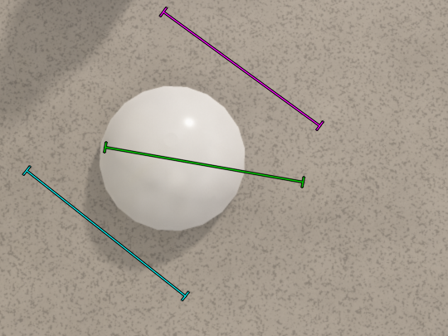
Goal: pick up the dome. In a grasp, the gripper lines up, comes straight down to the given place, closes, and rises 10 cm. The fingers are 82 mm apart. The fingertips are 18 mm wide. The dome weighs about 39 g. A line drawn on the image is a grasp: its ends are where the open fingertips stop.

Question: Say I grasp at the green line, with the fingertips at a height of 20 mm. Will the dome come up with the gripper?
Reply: No.
